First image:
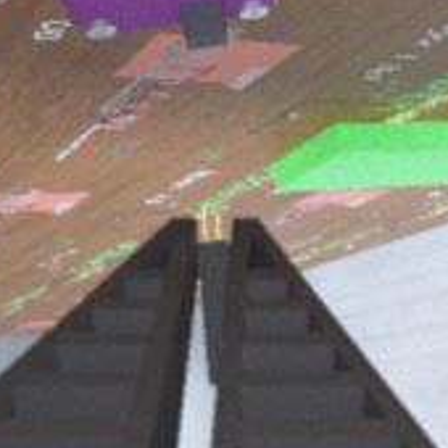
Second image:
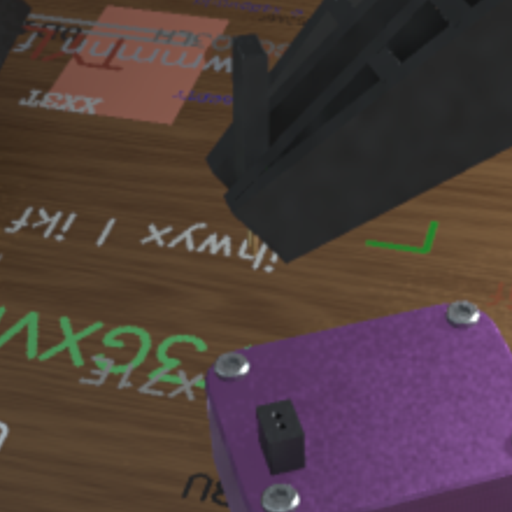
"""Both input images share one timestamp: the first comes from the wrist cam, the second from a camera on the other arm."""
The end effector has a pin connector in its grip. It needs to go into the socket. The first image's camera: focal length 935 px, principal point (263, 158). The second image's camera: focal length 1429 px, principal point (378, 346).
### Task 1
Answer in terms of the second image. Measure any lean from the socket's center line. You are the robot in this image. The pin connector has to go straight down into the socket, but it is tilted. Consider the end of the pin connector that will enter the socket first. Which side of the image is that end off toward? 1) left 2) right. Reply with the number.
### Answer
1
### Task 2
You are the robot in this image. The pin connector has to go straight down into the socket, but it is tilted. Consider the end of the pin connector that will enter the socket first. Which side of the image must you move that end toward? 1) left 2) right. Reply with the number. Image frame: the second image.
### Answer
2
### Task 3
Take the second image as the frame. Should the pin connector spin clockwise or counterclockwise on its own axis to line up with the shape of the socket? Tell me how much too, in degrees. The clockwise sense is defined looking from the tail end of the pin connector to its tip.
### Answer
Can't tell exactly from this view: somewhere between 21° clockwise and 14° counterclockwise. A closer look or another angle would help.
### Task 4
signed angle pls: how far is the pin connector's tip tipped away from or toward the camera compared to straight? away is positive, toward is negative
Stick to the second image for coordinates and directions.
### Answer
-3°
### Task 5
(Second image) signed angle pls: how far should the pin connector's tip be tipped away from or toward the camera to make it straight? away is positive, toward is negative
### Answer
+3°
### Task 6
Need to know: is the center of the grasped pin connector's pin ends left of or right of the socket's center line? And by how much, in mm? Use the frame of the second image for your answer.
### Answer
left, 2.4 mm
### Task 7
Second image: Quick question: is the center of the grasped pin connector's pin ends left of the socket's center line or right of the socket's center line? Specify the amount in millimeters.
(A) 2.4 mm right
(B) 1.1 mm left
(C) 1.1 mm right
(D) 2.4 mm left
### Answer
D
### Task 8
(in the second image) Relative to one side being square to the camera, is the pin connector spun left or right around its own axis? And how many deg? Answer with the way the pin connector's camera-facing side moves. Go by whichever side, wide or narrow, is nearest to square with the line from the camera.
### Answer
Hard to tell from this view: probably between 5° right and 39° right. I'd look again from closer, or from another side.
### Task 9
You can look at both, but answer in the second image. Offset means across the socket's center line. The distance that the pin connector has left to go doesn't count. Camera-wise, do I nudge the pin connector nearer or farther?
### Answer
nearer
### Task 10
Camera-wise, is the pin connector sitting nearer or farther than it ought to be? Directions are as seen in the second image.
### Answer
farther
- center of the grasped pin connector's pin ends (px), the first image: (209, 207)
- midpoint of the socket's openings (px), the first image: (207, 42)
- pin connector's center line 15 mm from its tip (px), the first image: (216, 282)
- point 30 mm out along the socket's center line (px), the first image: (226, 183)
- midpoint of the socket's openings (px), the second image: (279, 420)
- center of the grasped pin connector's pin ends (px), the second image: (252, 249)
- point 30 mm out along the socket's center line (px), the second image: (270, 284)
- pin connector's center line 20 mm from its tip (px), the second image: (250, 136)
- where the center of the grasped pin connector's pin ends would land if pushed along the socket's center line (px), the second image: (264, 406)
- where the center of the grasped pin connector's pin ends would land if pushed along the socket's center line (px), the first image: (189, 47)
